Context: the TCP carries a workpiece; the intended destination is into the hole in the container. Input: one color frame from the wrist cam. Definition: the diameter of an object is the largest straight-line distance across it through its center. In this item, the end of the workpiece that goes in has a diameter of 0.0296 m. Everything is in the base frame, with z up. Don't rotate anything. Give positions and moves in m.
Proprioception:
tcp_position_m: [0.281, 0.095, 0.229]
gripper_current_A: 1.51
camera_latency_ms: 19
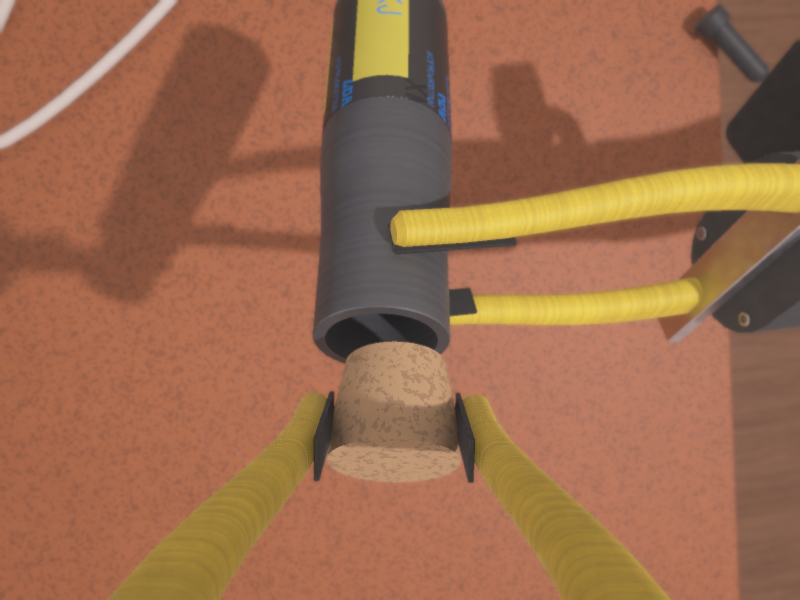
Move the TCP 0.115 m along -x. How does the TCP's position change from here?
[-0.115, 0.000, 0.000]
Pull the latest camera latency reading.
19 ms
